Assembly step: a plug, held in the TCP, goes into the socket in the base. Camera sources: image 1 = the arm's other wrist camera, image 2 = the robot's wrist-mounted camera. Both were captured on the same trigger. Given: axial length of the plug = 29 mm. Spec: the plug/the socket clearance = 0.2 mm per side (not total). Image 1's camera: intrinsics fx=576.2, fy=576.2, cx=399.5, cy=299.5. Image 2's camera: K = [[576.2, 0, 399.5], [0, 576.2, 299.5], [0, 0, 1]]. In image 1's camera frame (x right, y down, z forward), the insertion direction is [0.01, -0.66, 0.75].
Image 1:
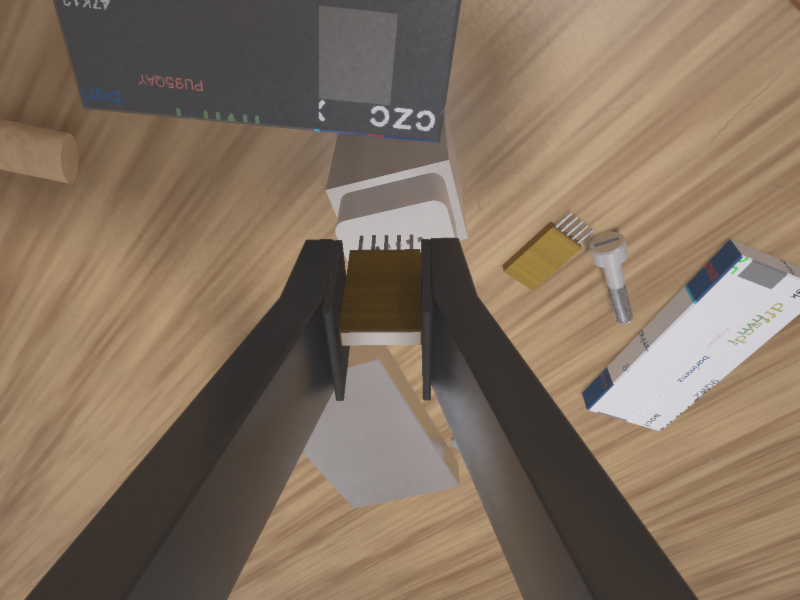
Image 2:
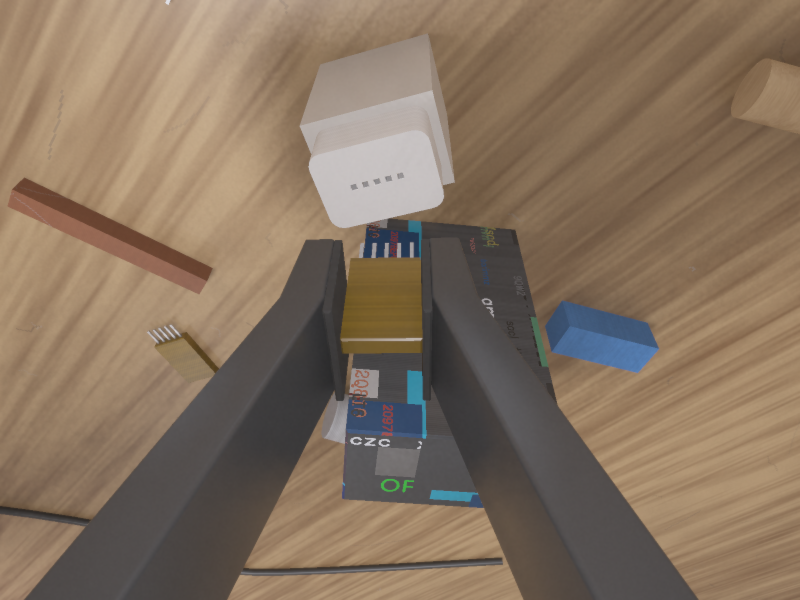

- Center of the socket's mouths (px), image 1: (398, 244)
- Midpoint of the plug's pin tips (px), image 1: (386, 236)
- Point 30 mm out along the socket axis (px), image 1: (395, 338)
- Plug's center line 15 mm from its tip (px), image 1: (384, 283)
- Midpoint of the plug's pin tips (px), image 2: (387, 244)
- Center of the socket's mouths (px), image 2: (377, 181)
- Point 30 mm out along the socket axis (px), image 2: (369, 271)
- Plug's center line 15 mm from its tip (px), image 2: (384, 291)
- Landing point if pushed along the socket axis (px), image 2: (388, 218)
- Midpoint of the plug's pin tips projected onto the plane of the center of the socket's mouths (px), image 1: (388, 210)
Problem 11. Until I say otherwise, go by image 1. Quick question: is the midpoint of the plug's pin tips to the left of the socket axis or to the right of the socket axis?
Left
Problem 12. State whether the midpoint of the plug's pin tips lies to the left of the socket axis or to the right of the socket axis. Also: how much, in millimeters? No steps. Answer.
Left, 3 mm
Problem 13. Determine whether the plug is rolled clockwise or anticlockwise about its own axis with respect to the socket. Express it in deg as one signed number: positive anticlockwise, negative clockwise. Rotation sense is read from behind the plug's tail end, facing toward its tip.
-14
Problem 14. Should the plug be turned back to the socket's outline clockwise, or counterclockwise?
counterclockwise
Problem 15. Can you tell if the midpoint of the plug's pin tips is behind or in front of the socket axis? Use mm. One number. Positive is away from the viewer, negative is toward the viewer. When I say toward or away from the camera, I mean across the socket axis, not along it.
-9
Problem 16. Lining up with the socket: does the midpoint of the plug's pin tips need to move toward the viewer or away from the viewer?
Away
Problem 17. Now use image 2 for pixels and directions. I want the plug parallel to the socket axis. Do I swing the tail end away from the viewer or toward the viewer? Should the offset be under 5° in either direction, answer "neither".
neither
